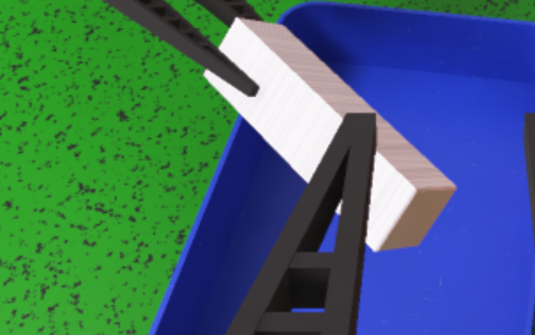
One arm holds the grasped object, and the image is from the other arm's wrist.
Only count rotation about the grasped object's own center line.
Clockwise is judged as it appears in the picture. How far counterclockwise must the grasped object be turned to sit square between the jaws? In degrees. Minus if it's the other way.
9

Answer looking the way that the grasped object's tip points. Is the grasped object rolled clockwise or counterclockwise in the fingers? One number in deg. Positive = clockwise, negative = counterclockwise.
-9

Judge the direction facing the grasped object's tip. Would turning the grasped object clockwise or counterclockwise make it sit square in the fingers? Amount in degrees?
9° counterclockwise
